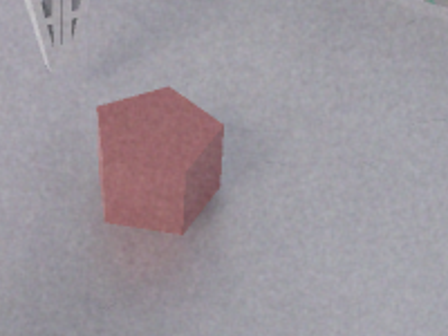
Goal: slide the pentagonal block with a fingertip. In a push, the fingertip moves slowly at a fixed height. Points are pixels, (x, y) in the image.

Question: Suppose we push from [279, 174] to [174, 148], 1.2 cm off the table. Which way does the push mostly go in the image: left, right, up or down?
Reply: left

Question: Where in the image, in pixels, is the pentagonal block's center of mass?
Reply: [155, 160]

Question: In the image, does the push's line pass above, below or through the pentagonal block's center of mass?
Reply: Above it

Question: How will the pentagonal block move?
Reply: It slides, and turns counterclockwise by about 20° (seen from above).
